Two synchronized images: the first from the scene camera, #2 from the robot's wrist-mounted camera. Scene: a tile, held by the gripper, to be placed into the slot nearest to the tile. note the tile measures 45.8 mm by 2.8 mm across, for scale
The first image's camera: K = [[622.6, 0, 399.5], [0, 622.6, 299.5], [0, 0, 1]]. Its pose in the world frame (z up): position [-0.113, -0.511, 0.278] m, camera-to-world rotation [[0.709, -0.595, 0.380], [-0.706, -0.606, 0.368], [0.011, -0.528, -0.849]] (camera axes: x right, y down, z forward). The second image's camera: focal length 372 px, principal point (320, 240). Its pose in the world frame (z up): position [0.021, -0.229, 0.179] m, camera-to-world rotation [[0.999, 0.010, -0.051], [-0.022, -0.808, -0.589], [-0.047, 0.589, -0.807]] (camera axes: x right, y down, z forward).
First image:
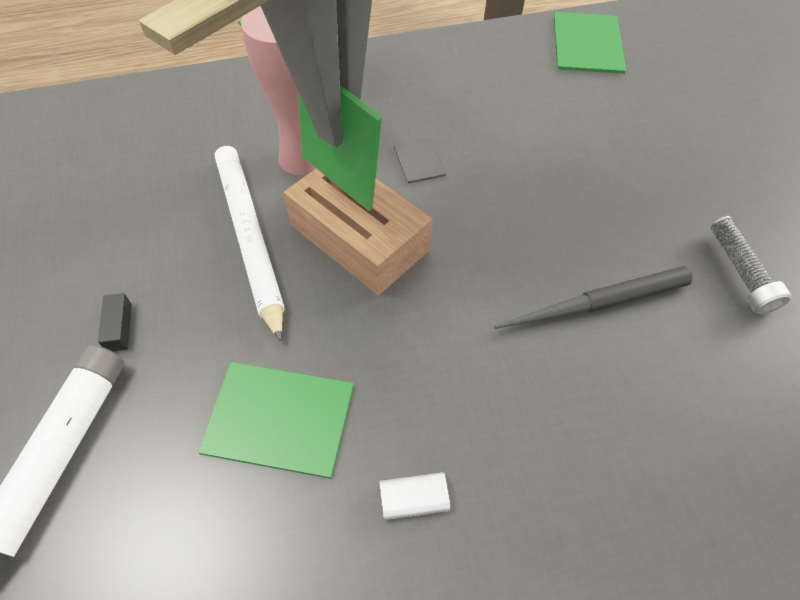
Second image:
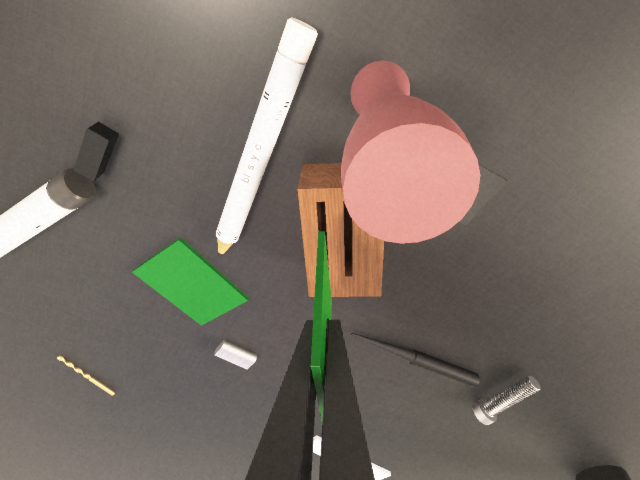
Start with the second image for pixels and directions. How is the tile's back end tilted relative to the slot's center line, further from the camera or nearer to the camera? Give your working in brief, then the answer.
If it were straight, the tile would be seen about 41° from end-on
It's seen about 47° from end-on
Its back end leans 47 - 41 = 6° further from the camera, so its leading end points nearer to the camera
Final answer: further
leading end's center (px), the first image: (336, 182)
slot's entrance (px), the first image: (337, 212)
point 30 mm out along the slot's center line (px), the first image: (332, 171)
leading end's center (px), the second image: (325, 268)
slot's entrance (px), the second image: (323, 242)
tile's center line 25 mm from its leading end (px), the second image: (324, 312)
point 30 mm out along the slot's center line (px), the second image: (320, 282)
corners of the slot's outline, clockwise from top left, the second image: (316, 201), (325, 201), (329, 276), (321, 276)
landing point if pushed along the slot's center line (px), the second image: (327, 241)
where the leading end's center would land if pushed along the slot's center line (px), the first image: (339, 210)
